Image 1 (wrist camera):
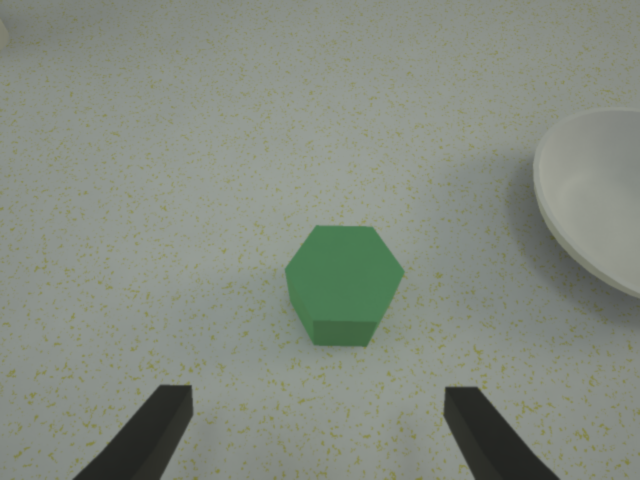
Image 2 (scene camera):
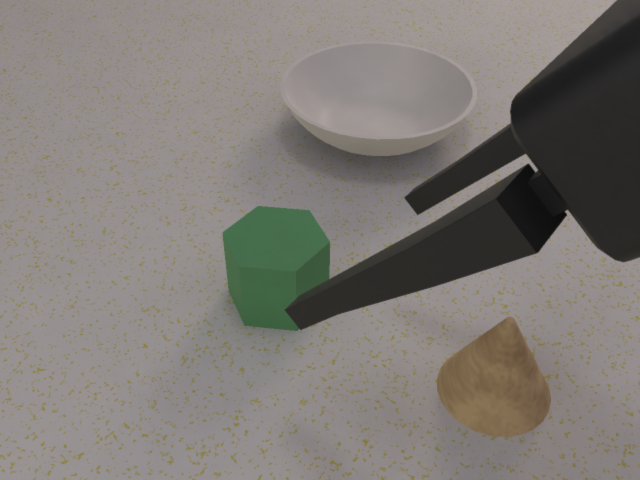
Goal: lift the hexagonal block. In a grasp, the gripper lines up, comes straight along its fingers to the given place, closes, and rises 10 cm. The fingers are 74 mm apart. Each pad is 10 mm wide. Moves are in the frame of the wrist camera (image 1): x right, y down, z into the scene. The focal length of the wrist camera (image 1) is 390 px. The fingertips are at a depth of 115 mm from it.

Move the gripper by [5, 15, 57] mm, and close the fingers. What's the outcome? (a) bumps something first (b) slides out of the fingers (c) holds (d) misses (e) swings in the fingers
d
